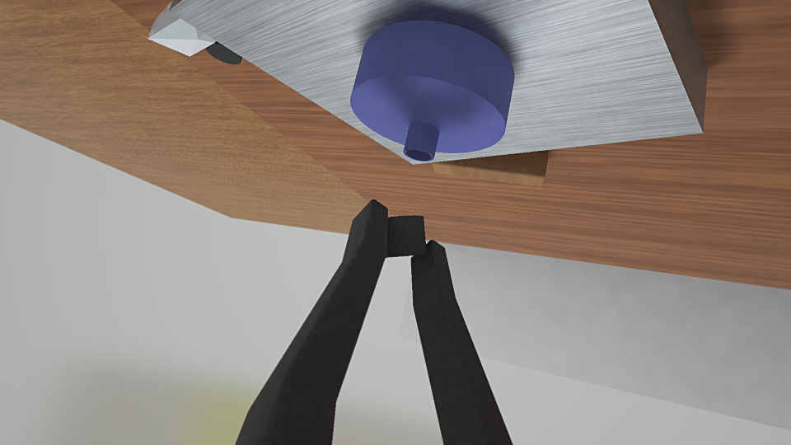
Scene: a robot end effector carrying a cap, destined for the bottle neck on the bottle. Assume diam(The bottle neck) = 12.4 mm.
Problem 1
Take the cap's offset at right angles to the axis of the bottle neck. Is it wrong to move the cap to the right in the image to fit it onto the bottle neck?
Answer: No

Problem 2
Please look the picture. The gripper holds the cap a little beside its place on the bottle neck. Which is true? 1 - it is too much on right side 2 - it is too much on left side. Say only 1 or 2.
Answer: 2

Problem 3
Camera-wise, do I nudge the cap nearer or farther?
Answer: nearer

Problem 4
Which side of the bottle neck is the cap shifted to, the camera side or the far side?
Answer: The far side, 2.8 mm.

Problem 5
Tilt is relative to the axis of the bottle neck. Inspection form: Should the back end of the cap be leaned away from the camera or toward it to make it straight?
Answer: The back end should be leaned 8° toward the camera.

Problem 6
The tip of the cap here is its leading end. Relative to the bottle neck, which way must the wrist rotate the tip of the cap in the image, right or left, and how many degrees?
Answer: Right, 17 degrees

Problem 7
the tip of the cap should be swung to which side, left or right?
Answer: right
